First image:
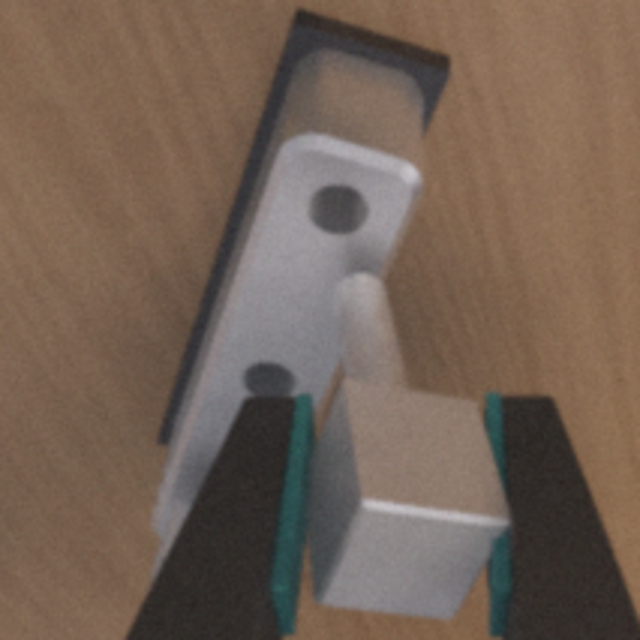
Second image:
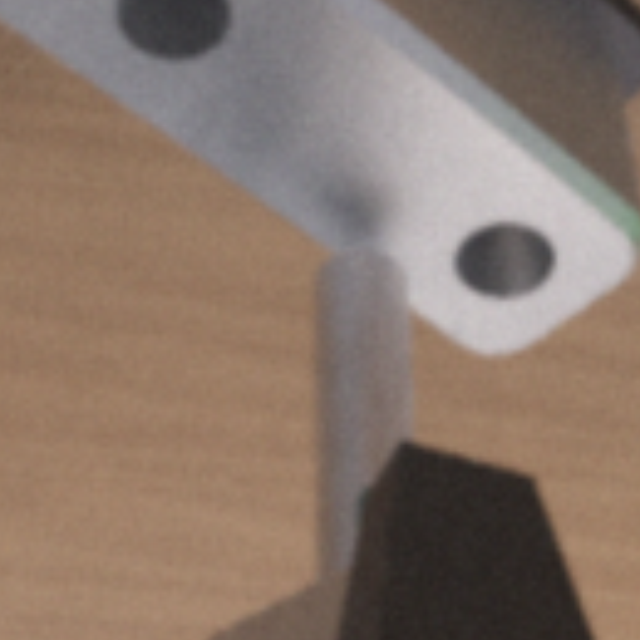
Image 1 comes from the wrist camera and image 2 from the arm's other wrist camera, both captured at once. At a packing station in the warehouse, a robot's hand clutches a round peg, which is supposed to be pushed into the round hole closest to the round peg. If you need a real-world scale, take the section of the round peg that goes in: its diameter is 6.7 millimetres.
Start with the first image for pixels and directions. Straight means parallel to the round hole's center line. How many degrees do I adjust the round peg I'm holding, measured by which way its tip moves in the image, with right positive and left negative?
9°
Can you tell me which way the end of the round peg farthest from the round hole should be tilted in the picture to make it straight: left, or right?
Left
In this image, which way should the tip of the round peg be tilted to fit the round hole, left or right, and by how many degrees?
Right, 9 degrees
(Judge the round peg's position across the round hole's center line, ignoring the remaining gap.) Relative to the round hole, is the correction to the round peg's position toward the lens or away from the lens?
Toward the lens
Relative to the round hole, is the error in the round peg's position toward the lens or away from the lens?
Away from the lens
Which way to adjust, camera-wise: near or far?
Near.
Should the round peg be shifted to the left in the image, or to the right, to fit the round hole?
It should be shifted to the left.
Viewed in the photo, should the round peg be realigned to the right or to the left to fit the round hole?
Left
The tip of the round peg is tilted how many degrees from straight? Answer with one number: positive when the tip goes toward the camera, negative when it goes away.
-6°
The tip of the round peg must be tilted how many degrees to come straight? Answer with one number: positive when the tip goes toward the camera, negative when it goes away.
+6°
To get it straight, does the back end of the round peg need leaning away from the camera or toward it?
Away from the camera
